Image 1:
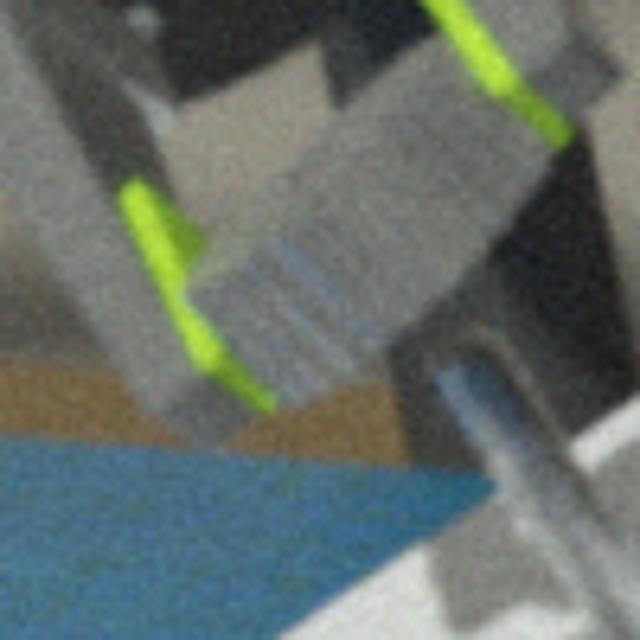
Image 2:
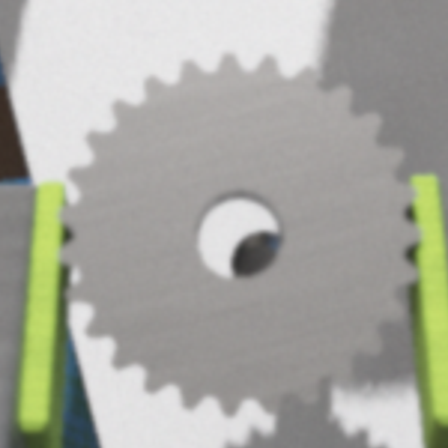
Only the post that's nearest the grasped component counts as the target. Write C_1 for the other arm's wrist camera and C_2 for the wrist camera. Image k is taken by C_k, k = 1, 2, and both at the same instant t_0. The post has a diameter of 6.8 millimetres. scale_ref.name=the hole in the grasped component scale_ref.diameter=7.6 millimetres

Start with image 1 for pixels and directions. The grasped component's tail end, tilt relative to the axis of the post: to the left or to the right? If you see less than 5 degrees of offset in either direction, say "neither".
Left
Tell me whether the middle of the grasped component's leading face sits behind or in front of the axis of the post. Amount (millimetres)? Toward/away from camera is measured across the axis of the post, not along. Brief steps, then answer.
Leading end at (416, 271), post at (454, 337)
Gap along the axis ≈ 6.9 mm
Pushed straight on, it lands at (460, 340)
Its miss has a component of 6.2 px toward the viewer
Scale that way ≈ 2.6 px/mm
Offset = 6.2 / 2.6 = 2.4 mm
Answer: 2.4 mm in front
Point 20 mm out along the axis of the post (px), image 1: (328, 138)
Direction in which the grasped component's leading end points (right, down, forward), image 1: [0.70, 0.71, 0.02]
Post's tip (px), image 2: (260, 264)
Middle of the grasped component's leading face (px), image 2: (239, 240)
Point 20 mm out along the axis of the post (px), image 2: (216, 265)
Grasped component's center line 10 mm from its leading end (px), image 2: (239, 235)
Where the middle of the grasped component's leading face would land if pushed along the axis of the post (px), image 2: (253, 241)
